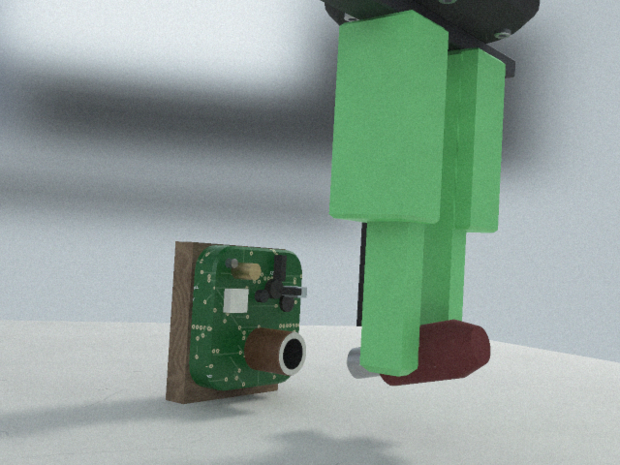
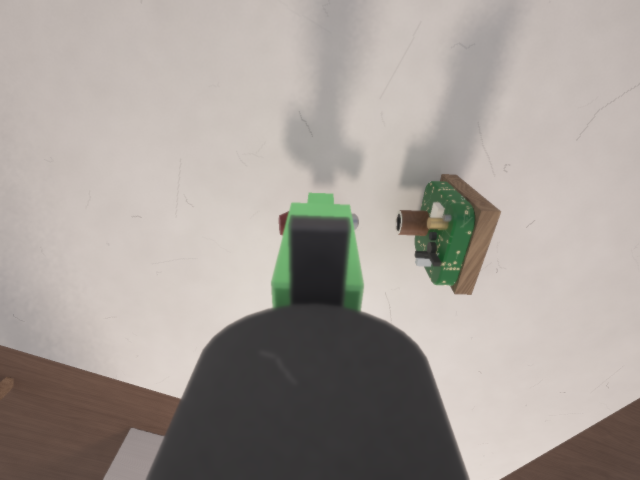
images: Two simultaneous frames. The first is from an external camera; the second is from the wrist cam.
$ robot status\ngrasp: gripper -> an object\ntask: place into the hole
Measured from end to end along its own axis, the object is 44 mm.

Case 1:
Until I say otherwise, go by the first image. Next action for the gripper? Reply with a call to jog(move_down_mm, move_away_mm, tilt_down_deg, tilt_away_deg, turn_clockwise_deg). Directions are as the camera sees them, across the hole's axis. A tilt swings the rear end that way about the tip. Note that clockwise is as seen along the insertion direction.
jog(-0.1, -0.6, 13, 4, 0)
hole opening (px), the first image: x=292, y=353
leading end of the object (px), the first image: x=353, y=363
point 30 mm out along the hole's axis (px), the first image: x=369, y=365
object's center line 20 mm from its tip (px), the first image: x=407, y=355
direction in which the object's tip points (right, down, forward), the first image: [-0.75, 0.22, 0.62]
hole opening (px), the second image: x=398, y=222
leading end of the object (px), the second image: x=356, y=221
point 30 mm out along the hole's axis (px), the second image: x=345, y=220
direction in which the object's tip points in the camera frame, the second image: [0.97, -0.06, 0.22]
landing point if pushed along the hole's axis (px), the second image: x=398, y=223
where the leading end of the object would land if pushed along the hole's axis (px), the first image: x=294, y=354
